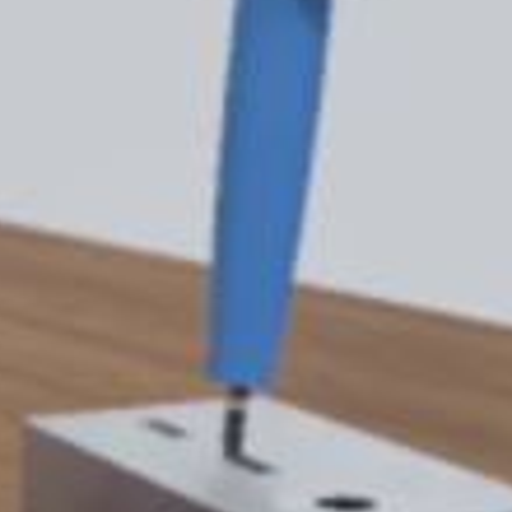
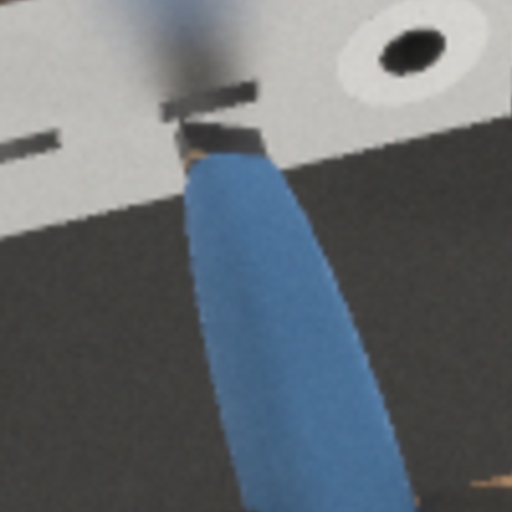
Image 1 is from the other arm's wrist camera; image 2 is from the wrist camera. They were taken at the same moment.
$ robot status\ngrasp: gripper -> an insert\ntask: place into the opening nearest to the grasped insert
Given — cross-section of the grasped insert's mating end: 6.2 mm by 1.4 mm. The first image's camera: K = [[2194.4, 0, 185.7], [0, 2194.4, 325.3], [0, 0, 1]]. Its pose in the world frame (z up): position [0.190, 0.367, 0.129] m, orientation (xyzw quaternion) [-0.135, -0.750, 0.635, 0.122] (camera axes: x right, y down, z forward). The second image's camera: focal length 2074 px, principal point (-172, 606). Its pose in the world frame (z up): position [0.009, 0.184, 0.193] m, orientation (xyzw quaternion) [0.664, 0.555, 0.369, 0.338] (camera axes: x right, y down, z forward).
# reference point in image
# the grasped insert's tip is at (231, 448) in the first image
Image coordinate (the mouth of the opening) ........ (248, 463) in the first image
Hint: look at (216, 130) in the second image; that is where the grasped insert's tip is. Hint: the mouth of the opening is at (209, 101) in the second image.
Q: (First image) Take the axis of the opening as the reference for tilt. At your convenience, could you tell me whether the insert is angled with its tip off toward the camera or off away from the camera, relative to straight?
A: Toward
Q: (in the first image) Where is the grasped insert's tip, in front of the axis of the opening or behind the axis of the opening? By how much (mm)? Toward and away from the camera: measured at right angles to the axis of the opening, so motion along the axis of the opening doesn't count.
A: In front, 0.8 mm
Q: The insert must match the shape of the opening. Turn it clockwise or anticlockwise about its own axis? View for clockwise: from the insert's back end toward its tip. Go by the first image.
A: Anticlockwise
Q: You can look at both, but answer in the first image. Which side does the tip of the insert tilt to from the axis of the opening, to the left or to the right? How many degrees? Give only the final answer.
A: Left, 6°
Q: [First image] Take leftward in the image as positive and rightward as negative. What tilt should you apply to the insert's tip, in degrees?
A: -6°
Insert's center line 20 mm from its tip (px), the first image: (260, 194)
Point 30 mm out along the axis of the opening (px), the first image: (254, 81)
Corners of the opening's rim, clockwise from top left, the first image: (214, 455), (239, 453), (283, 471), (258, 474)
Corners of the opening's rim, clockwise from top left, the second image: (159, 103), (257, 79), (259, 100), (162, 123)
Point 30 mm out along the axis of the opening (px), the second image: (304, 440)
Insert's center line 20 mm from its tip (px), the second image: (276, 328)
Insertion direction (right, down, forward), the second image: [-0.12, -0.86, 0.50]
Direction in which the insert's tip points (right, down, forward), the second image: [-0.09, -0.80, 0.59]
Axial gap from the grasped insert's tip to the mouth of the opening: 1.4 mm
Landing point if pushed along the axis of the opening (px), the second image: (212, 116)
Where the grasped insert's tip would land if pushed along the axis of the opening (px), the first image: (231, 465)
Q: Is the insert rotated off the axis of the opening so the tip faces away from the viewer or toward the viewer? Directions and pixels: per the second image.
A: Away
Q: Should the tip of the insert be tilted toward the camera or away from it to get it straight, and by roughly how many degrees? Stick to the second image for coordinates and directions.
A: Toward the camera, 6°
